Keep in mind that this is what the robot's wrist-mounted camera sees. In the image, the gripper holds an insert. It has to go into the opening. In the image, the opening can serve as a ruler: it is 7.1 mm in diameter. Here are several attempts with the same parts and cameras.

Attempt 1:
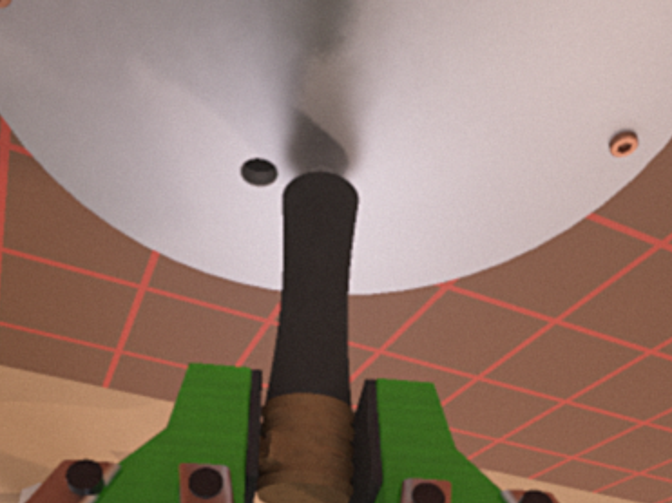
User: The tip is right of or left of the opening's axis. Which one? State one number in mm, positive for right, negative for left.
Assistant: 12.1

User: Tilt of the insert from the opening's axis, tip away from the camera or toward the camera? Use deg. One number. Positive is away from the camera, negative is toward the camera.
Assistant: -1

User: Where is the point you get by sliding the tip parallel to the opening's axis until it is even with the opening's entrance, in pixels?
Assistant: (321, 176)

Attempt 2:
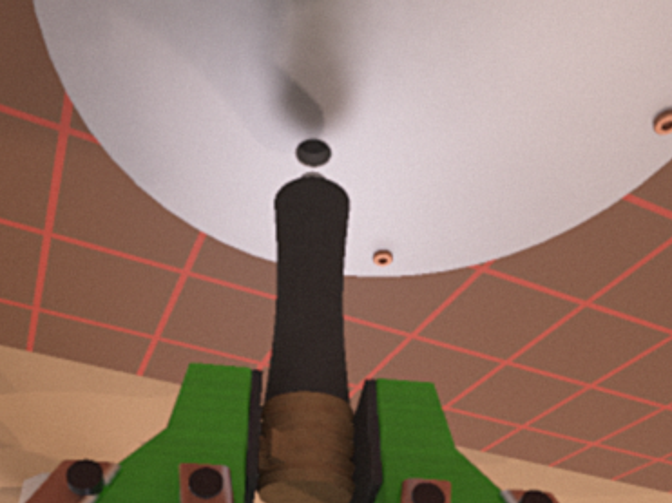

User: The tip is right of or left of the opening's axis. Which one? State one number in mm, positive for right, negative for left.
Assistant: 0.0

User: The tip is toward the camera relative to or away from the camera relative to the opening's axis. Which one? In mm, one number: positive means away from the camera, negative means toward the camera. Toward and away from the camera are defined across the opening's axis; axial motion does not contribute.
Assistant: 0.0

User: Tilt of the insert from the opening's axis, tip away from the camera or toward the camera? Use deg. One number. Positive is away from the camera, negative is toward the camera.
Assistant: 0

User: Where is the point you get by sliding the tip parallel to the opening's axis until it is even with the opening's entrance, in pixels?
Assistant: (313, 153)
